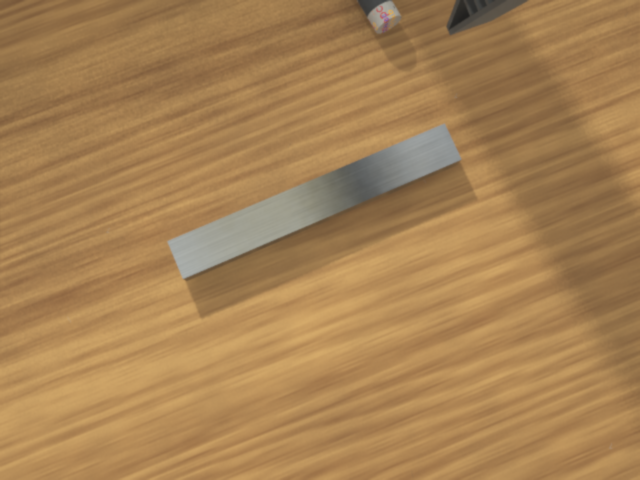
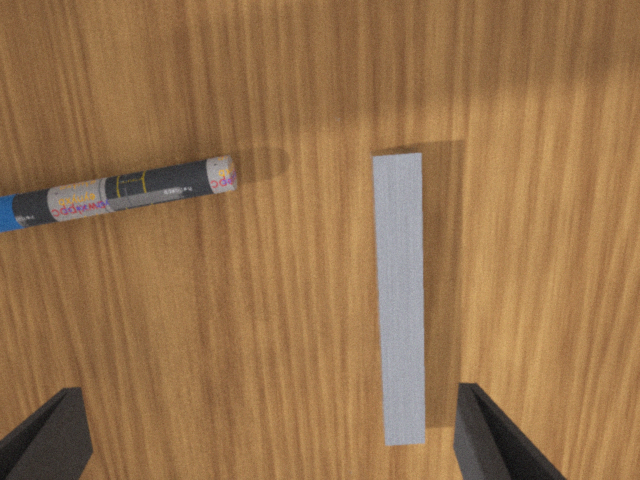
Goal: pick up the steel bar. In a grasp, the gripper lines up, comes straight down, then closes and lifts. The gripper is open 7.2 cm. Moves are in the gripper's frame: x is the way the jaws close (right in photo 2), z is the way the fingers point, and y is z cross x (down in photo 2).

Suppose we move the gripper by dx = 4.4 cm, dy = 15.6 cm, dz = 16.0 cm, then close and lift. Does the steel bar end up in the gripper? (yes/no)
no

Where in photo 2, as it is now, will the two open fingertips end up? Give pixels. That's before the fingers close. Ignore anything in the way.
(319, 461) and (447, 460)

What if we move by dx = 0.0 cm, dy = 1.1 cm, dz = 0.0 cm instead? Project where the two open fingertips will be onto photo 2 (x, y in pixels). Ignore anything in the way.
(96, 466) and (451, 462)

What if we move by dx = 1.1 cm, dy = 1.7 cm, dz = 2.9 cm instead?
(184, 401) and (465, 398)

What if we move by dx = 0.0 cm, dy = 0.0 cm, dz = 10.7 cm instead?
(198, 234) and (389, 232)

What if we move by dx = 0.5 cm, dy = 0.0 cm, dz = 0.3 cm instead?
(118, 411) and (478, 407)

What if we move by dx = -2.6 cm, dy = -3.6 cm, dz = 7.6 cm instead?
(79, 157) and (318, 154)
